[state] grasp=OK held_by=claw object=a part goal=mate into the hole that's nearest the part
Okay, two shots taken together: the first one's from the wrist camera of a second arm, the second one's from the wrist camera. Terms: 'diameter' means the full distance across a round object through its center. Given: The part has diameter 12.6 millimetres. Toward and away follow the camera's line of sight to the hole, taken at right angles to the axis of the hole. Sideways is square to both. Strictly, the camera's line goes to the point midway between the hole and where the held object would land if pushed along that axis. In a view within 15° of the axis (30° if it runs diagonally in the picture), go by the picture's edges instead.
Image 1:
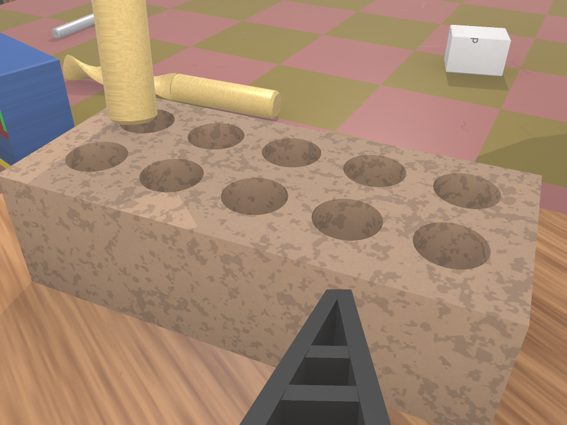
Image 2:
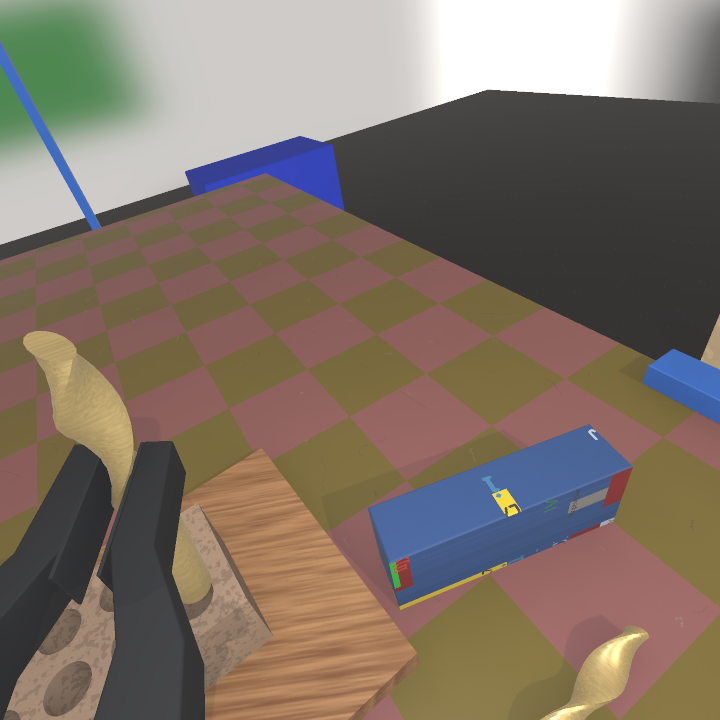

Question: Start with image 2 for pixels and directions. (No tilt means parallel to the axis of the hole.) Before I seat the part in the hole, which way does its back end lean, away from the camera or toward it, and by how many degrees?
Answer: Toward the camera, by 12 degrees.
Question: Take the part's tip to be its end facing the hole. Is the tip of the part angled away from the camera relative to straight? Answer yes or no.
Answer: yes
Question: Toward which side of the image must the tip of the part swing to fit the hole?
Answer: Right
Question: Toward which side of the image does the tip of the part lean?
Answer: Left
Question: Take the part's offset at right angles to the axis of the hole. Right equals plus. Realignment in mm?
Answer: -3 mm
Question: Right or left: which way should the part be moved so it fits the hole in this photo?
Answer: left
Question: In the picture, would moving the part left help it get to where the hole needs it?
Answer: Yes
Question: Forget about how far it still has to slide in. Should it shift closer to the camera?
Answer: Yes
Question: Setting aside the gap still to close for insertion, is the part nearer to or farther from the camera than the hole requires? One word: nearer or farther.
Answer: farther
